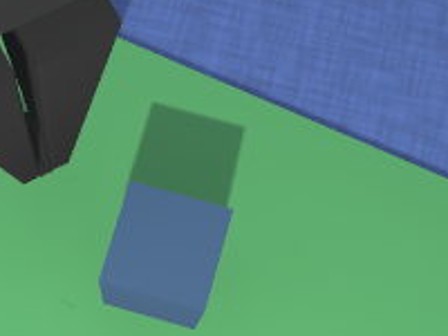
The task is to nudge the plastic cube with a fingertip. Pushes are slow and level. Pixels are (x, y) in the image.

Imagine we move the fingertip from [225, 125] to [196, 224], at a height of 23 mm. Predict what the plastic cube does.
It slides, and turns clockwise by about 10° (seen from above).
